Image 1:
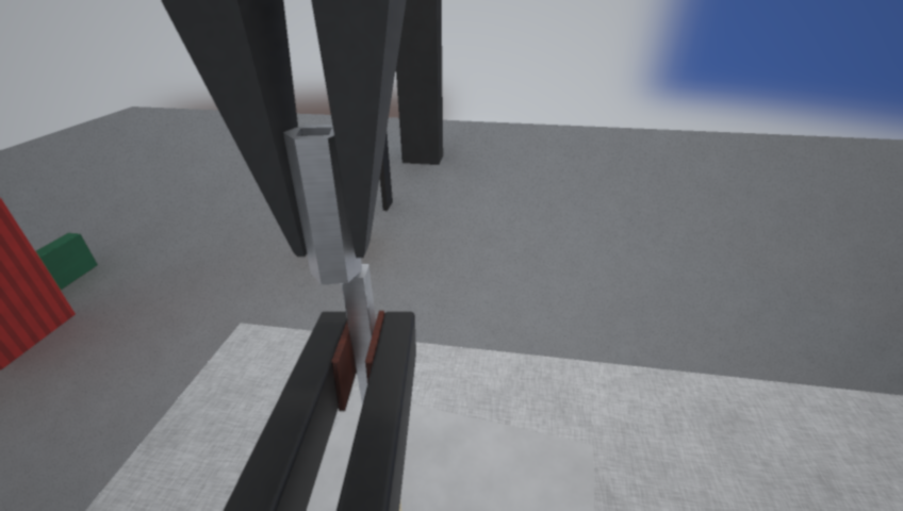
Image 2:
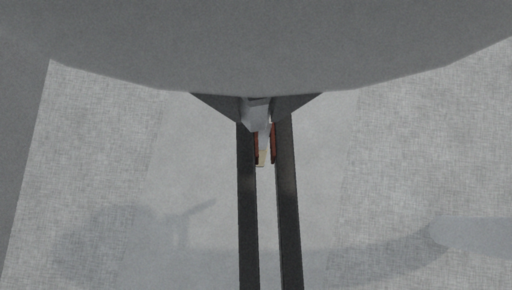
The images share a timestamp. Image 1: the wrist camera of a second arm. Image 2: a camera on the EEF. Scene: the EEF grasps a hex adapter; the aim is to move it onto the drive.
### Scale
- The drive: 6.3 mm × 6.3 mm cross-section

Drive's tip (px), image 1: (354, 270)
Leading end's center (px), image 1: (336, 272)
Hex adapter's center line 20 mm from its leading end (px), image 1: (325, 200)
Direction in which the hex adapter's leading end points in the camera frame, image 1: [-0.01, 0.86, 0.51]
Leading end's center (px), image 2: (255, 119)
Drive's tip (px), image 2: (265, 116)
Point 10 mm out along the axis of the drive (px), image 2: (265, 110)
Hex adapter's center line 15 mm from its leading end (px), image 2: (255, 108)
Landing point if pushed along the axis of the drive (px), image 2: (255, 119)
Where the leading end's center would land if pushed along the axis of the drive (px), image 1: (337, 273)
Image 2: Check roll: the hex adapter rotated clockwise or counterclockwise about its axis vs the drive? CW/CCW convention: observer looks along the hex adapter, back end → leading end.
Counterclockwise
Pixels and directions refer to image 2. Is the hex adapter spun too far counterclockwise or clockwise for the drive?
Counterclockwise
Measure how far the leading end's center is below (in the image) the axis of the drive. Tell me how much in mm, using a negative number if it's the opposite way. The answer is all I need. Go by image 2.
1.4
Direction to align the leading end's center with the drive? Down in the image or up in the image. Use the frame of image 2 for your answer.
Up
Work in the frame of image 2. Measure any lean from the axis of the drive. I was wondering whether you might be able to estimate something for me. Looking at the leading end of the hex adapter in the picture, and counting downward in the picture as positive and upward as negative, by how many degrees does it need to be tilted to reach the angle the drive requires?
-2°
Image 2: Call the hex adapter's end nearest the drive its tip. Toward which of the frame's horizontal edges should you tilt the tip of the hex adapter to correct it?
Toward the top edge
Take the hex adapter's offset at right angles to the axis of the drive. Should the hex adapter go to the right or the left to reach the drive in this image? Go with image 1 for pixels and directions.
The right
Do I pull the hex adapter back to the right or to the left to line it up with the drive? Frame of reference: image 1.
right
